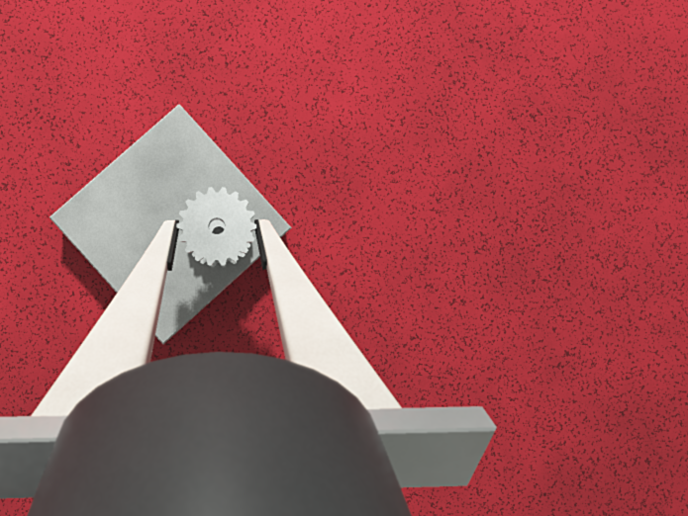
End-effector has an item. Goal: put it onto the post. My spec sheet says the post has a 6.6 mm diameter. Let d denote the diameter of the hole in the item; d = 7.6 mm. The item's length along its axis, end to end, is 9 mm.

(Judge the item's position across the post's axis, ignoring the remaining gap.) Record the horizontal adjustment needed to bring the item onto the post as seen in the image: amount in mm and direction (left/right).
0.9 mm right
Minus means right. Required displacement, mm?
-0.9 mm
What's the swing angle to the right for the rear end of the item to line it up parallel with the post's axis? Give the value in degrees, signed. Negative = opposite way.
1
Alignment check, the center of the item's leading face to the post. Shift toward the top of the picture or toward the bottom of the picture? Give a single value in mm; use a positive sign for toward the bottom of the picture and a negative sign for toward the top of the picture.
2.2
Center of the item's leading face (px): [217, 227]
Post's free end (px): [218, 233]
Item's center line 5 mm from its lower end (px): [216, 226]
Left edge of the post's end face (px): [212, 233]
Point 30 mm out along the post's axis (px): [219, 230]
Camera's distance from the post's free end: 19.4 cm
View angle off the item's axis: 5°
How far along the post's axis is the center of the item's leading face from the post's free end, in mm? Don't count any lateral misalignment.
Hard to tell when looking along the axis: roughly 0 to 16 mm. A side view would help.
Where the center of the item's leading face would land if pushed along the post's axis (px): [217, 228]
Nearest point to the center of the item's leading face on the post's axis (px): [218, 232]
